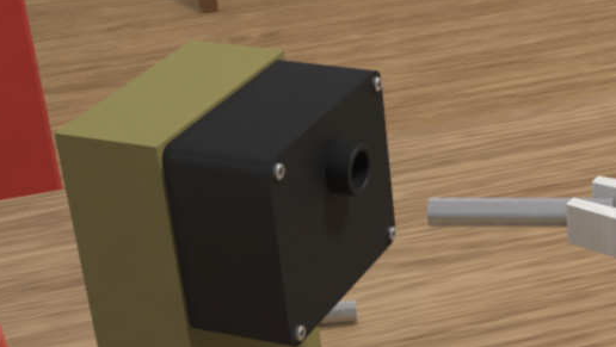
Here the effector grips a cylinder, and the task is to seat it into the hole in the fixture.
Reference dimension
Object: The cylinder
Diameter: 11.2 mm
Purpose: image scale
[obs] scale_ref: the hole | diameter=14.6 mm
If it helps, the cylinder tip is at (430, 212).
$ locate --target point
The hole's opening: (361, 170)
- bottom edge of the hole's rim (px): (358, 189)
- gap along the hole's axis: 27 mm
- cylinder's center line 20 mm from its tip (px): (481, 212)
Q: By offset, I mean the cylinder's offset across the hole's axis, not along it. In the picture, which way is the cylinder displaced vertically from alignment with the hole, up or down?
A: Down
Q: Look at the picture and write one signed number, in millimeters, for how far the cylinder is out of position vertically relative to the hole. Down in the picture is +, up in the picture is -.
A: +12 mm
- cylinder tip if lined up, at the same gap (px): (425, 179)
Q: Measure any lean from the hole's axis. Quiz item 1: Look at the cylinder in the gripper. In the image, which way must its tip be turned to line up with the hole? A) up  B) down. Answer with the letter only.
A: A
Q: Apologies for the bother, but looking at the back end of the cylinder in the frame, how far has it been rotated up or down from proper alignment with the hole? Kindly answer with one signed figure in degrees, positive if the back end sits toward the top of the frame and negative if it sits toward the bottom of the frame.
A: +8°
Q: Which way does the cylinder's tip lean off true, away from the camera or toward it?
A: Toward
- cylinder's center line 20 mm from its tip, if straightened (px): (478, 219)
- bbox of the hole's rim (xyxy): [352, 151, 369, 189]
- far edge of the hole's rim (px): (369, 171)
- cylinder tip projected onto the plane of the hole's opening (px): (366, 203)
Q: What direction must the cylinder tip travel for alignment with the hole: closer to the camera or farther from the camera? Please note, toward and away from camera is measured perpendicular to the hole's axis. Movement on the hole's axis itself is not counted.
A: closer
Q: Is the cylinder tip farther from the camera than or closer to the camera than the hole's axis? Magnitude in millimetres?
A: 9 mm farther
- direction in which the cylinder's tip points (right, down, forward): [-0.99, 0.00, 0.13]
